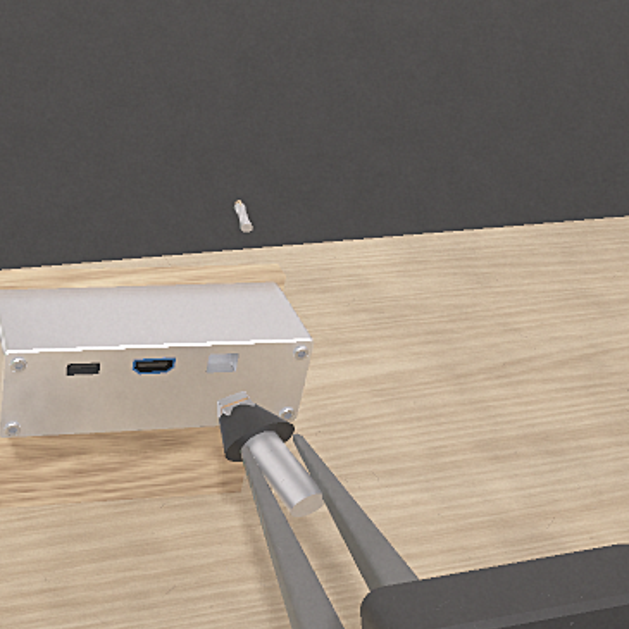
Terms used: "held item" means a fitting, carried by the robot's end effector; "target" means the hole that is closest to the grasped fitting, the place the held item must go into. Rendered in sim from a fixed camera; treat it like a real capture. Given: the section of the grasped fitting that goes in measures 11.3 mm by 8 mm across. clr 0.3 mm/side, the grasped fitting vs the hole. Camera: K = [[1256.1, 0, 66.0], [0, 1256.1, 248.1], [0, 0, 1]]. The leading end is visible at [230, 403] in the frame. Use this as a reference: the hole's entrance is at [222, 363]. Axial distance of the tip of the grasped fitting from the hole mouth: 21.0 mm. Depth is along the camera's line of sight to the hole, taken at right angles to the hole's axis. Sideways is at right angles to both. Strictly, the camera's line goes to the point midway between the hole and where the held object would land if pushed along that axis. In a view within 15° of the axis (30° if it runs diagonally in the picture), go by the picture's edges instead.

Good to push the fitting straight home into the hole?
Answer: No. Swing the fitting's rear end 9° to the left and 7° toward the viewer, pivoting on its leading end. Twist it 12° clockwise, as seen from its rear end. Shift the fitting 4.3 mm to the right and 0.8 mm toward the viewer. Then push it straight in.
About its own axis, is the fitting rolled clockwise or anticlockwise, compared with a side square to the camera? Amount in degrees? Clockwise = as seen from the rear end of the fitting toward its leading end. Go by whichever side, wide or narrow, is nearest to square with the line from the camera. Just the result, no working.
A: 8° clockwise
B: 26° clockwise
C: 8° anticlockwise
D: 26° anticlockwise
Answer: B
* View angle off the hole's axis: 41°
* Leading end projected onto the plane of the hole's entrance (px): [213, 369]
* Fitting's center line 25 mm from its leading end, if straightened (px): [252, 446]
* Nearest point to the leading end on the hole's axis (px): [239, 396]
